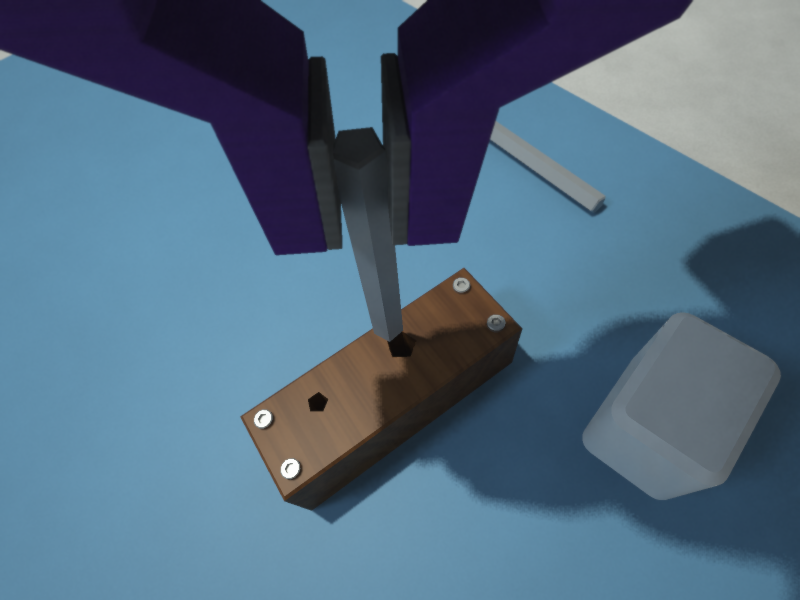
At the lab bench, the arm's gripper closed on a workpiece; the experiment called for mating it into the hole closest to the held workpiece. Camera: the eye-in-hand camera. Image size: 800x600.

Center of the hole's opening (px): [401, 345]
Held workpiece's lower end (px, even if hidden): [388, 328]
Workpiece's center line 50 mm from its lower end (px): [370, 226]
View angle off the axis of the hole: 24 degrees
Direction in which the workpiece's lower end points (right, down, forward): [0.04, 0.43, 0.90]
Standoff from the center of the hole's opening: 10 mm
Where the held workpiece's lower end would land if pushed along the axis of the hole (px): [392, 342]
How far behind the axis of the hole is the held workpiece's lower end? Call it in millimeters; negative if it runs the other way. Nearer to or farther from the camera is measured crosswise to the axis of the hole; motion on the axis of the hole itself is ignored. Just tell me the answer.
2
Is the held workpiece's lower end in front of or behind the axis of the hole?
Behind
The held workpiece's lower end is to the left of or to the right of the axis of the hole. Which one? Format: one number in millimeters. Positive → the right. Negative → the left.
-2
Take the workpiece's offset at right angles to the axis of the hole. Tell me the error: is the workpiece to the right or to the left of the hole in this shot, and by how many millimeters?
To the left, 2 millimeters
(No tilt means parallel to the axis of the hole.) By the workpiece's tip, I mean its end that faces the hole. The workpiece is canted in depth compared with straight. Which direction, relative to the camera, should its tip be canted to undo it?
Toward the camera
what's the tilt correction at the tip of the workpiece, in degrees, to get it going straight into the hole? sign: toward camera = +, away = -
+4°
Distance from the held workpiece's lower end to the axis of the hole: 3 mm
